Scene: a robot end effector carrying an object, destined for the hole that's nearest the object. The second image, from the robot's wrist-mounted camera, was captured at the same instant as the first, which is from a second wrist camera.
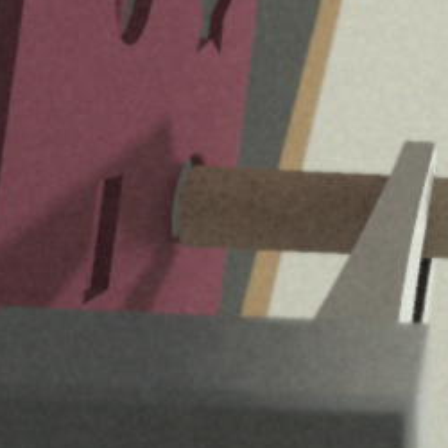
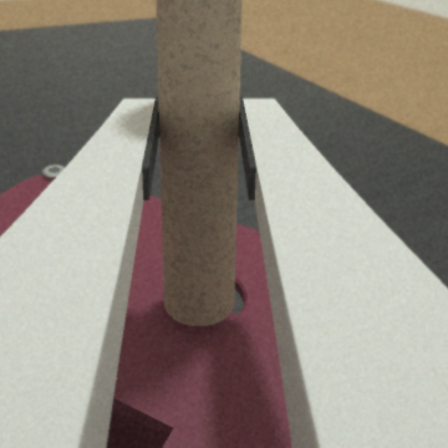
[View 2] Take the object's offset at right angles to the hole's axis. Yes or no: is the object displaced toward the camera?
Yes

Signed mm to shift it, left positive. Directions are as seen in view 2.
-1.5 mm

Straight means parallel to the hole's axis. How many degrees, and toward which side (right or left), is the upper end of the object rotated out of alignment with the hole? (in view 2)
4° to the left

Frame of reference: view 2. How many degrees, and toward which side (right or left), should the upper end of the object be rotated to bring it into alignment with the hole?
4° to the right
